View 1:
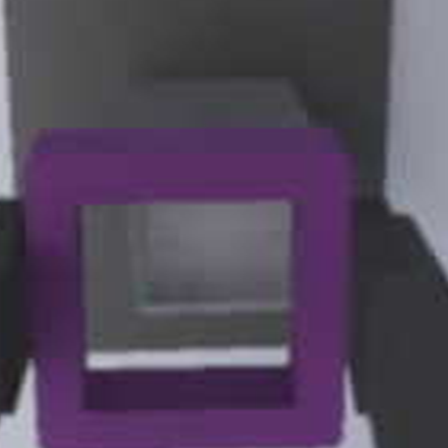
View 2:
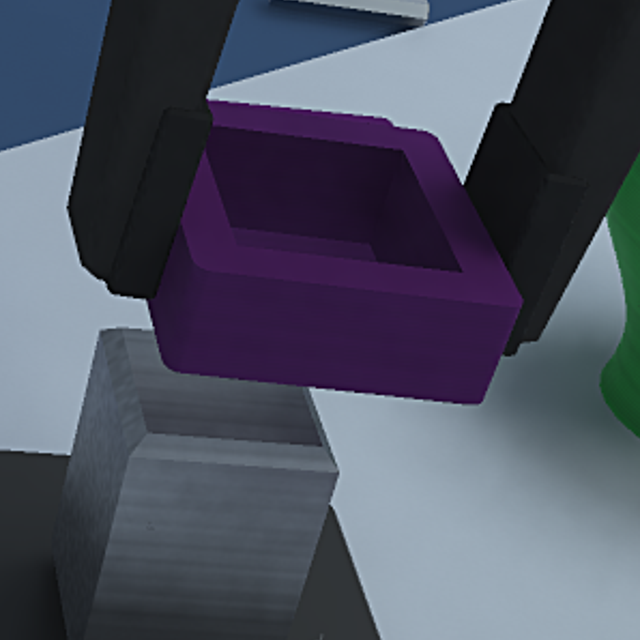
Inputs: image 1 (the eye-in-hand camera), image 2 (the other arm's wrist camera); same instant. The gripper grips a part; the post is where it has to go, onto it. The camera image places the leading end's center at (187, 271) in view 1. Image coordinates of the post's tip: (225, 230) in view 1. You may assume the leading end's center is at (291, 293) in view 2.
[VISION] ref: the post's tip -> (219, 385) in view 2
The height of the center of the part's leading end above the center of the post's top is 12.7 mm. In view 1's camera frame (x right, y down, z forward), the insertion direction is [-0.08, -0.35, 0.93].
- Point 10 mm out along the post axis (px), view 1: (231, 257)
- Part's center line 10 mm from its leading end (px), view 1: (189, 300)
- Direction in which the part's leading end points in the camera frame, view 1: [-0.04, -0.34, 0.94]
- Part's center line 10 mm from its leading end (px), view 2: (317, 217)
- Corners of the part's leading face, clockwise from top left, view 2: (116, 188), (401, 224), (486, 408), (163, 373)
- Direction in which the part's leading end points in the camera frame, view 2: [-0.19, 0.84, 0.51]
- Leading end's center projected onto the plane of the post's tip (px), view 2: (265, 385)
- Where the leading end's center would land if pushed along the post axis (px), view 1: (182, 236)
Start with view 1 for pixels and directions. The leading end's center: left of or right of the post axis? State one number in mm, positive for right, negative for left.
-5.5
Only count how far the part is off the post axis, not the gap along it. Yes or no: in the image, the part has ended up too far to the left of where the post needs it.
Yes
